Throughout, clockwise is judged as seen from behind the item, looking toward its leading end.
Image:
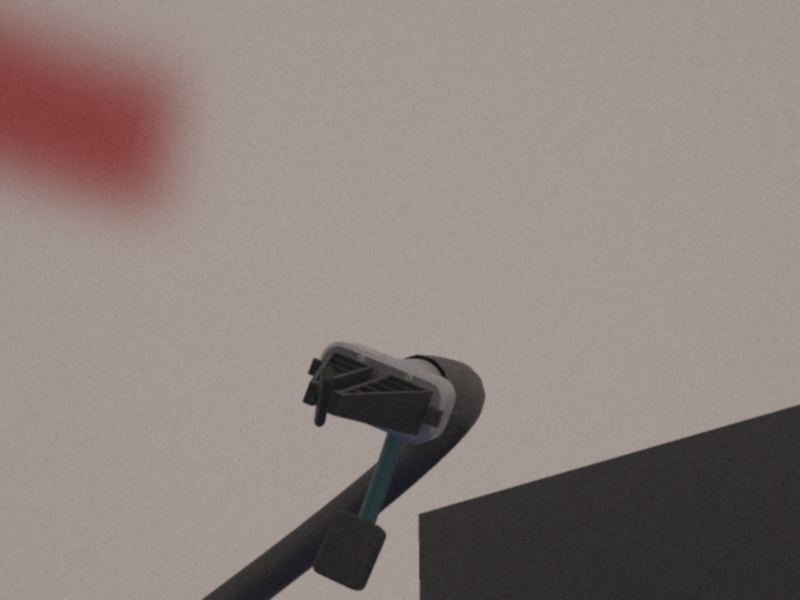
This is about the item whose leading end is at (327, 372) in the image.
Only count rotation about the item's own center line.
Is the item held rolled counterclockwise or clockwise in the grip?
clockwise
